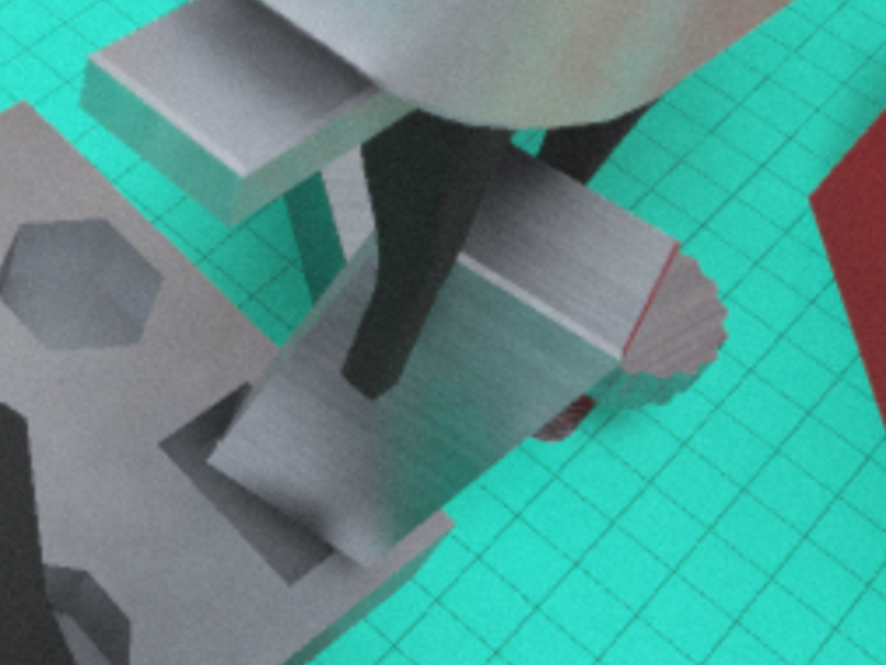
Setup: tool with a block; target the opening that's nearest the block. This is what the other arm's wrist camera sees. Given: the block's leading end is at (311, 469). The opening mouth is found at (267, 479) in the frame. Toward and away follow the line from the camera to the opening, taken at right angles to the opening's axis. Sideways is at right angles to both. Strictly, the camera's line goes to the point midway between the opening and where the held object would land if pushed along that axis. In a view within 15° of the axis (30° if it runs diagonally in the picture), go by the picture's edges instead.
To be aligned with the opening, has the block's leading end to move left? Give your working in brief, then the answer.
Tip at (311, 469), opening at (267, 479)
Gap along the axis ≈ 4.7 mm
Pushed straight in, it lands at (302, 483)
Its miss has a component of 32.6 px right
Scale that way ≈ 6.99 px/mm
Offset = 32.6 / 6.99 = 4.7 mm
=> yes

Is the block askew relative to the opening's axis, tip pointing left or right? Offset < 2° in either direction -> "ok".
left

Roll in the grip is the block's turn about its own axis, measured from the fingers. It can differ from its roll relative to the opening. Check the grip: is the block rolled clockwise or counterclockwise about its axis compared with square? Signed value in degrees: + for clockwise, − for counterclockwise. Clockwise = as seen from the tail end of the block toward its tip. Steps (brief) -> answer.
Across its tip, its midline runs from (237, 420) to (387, 518)
Square in the fingers, that would run from (253, 403) to (371, 537)
So it's rolled about 18° counterclockwise
=> -18

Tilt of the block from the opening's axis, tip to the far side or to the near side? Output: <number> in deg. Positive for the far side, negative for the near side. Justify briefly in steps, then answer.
Tip at (311, 469)
50 mm back along its center line: (452, 322)
If it were straight, that would be at (427, 275)
The difference has a component of 27.2 px to the near side
At about 6.33 px/mm, that's 27.2 / 6.33 = 4.3 mm
Its tail end leans asin(4.3 / 50) = 5° that way, so its tip points to the far side
=> 5

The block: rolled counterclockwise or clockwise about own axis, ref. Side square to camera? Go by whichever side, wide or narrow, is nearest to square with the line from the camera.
counterclockwise

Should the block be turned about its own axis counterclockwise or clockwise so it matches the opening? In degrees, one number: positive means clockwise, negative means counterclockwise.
19

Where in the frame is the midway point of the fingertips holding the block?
(438, 333)

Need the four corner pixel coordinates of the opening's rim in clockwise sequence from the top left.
(156, 444), (247, 381), (380, 516), (289, 587)

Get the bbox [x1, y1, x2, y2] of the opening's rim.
[156, 381, 380, 587]

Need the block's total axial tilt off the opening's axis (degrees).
8
